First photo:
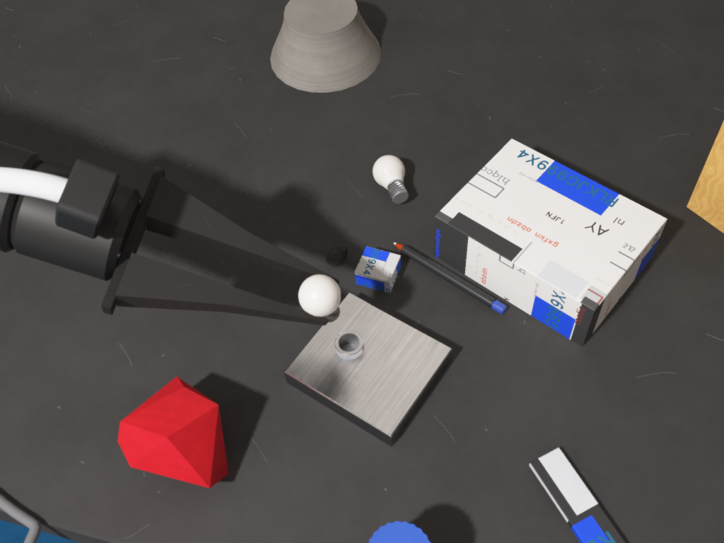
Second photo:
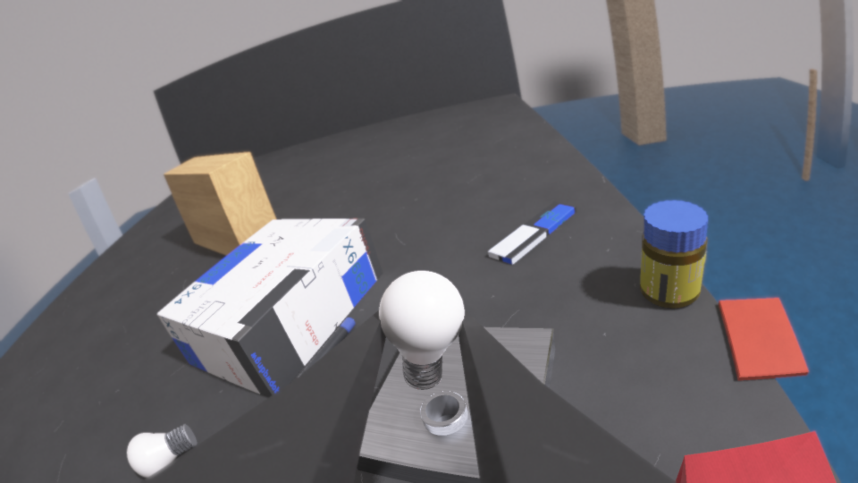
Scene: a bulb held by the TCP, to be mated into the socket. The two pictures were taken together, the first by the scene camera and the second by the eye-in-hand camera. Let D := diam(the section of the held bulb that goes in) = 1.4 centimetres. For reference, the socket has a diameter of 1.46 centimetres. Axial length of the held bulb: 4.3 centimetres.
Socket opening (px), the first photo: (349, 342)
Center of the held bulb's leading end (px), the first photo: (330, 312)
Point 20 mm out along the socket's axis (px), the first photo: (347, 326)
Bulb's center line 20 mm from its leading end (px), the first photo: (323, 301)
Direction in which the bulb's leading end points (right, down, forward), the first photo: [0.18, 0.40, 0.90]
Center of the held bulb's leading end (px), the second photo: (422, 375)
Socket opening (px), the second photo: (442, 408)
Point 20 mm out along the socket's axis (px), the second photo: (431, 377)
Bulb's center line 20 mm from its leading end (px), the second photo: (422, 336)
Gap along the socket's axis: 32.7 mm
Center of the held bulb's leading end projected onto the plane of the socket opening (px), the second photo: (441, 428)
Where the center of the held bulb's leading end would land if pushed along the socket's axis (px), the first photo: (334, 338)
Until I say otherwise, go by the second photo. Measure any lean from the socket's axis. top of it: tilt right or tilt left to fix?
left
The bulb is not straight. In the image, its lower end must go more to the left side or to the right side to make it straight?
right
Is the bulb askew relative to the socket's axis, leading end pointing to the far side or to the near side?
Far side
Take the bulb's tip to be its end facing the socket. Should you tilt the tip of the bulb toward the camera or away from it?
toward
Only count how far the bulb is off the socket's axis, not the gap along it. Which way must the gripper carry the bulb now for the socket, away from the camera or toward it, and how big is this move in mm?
Away from the camera, 10.3 mm.
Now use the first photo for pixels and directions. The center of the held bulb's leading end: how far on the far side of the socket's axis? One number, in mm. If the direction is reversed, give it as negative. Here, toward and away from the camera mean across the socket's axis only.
4.6
